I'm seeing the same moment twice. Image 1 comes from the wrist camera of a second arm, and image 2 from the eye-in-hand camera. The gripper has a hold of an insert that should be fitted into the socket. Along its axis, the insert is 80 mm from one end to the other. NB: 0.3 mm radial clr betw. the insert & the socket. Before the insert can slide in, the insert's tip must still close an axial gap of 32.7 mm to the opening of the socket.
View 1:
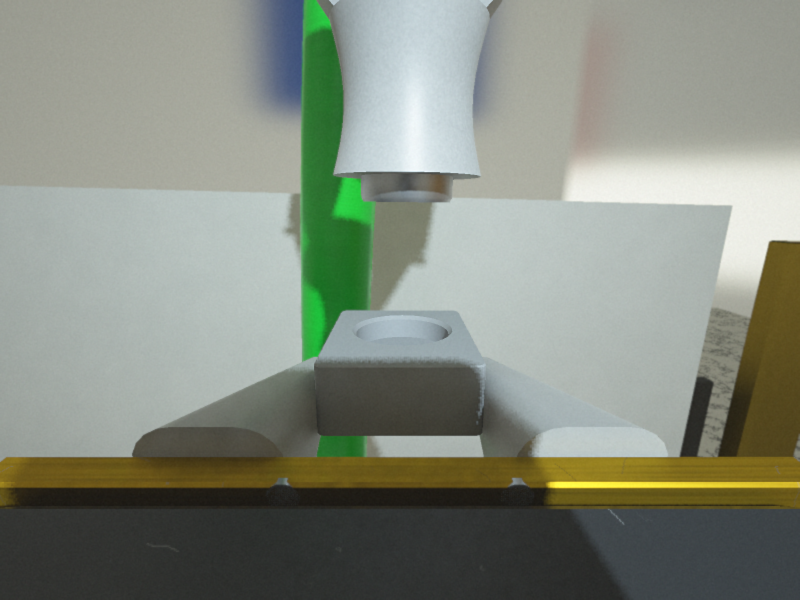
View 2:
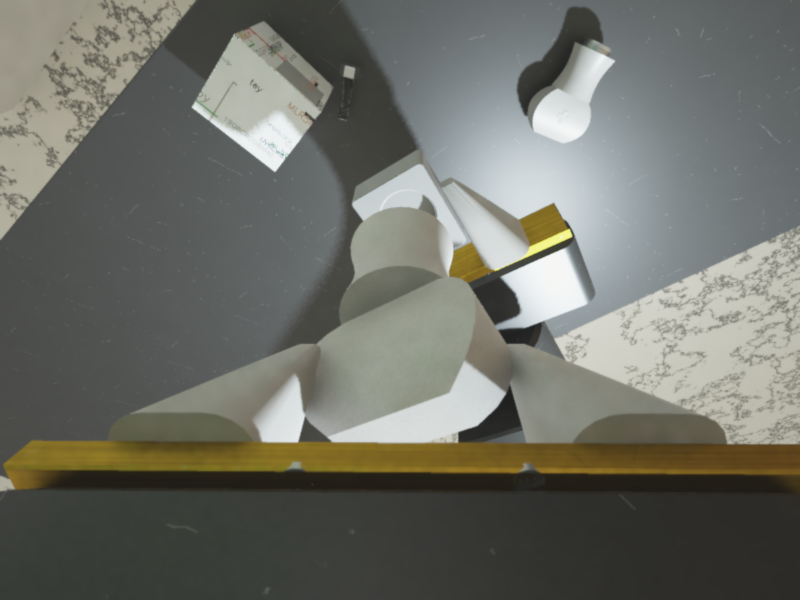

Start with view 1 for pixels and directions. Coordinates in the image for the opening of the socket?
(402, 328)

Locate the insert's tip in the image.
(406, 202)

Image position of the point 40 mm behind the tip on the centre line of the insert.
(409, 30)

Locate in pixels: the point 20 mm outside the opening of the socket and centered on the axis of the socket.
(402, 253)

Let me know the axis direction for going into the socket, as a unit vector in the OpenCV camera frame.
[0.00, 0.97, 0.23]

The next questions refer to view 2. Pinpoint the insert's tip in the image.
(401, 244)

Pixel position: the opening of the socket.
(408, 216)

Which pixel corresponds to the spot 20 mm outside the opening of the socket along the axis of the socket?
(408, 240)

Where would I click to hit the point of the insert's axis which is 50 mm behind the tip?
(401, 337)

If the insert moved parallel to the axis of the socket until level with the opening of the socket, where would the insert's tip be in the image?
(402, 204)

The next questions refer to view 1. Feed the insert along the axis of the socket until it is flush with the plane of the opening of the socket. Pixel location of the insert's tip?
(406, 321)

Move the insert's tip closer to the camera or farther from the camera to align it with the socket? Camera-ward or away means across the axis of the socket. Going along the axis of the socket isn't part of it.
Closer

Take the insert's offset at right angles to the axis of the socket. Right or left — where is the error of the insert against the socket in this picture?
Right

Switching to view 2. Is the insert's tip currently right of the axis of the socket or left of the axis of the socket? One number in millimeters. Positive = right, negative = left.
-2

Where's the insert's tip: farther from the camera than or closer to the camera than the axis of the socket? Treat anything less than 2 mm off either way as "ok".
Closer

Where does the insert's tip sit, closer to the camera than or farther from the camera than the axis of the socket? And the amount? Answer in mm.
Closer, 6 mm
